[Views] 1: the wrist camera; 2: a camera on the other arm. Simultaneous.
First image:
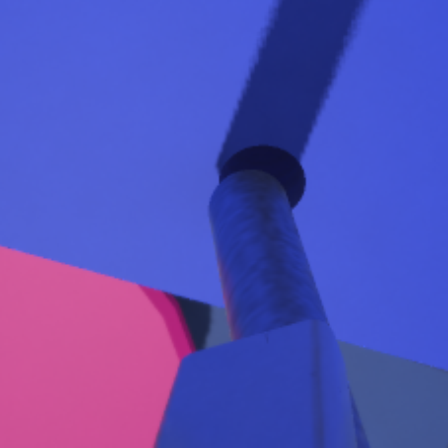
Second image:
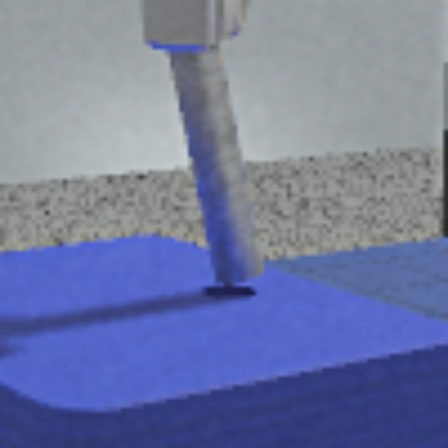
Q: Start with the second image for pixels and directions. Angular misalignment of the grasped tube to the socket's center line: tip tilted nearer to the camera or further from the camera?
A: Further

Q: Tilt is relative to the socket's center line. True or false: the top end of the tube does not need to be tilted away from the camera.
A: False

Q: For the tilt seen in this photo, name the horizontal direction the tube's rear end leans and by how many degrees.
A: Left, 12°

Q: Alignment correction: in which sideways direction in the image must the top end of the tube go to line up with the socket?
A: Right
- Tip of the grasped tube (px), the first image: (248, 208)
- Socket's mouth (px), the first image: (262, 182)
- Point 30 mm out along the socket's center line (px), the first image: (264, 427)
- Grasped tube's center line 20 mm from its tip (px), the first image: (276, 318)
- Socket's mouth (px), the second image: (228, 291)
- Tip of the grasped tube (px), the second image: (239, 273)
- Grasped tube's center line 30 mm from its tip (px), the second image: (201, 85)
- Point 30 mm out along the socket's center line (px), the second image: (233, 96)
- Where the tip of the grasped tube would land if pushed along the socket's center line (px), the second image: (239, 291)
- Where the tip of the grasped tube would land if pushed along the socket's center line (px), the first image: (248, 190)

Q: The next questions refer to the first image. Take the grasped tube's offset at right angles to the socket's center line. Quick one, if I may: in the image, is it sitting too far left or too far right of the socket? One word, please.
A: left

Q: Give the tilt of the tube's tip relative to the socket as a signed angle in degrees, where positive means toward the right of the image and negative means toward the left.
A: -7°

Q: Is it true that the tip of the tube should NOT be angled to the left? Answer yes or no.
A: yes
